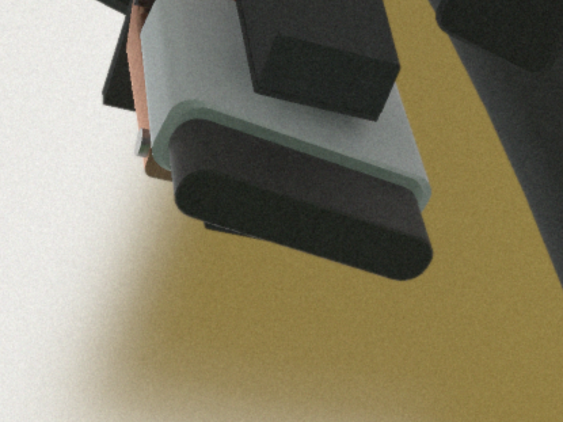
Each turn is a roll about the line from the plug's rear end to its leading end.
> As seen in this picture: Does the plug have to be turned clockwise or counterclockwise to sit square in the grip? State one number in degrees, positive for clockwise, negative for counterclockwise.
-7
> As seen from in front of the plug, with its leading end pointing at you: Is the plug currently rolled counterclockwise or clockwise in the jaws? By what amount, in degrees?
7° clockwise
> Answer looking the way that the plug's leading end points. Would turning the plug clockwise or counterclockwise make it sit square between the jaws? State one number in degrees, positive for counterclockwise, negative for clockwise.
-7
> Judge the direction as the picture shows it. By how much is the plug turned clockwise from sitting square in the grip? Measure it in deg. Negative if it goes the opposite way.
7
